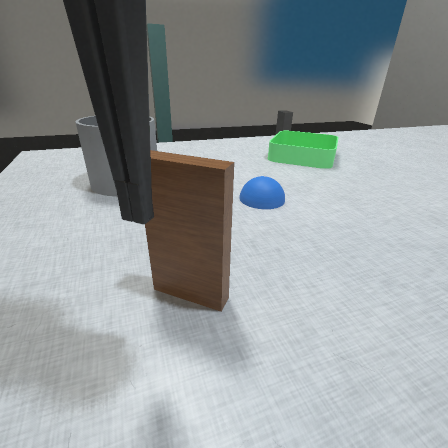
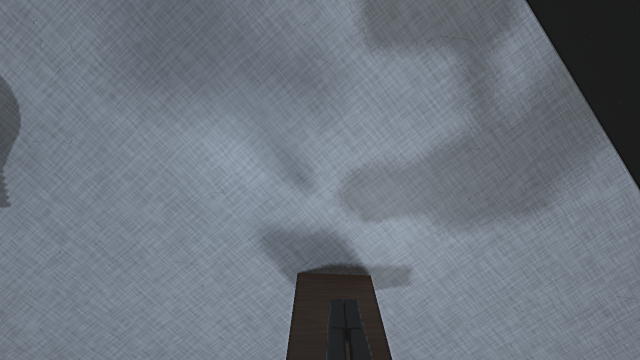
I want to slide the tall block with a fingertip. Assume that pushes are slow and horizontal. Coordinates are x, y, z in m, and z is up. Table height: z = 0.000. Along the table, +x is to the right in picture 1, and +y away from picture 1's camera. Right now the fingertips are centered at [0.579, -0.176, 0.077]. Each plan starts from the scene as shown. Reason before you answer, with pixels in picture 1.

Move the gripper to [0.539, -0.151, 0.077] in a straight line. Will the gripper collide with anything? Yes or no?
Path of the gripper's tip: [138, 218] to [68, 192]
Height above the table: 0.077 m to 0.077 m
Nothing is in the way.
Answer: No

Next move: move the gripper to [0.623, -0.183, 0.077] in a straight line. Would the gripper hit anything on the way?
Path of the gripper's tip: [138, 218] to [248, 230]
Height above the table: 0.077 m to 0.077 m
Nothing is in the way.
Answer: No.

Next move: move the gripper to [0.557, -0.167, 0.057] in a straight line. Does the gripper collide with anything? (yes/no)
Path of the gripper's tip: [138, 218] to [102, 246]
Height above the table: 0.077 m to 0.057 m
Nothing is in the way.
Answer: no
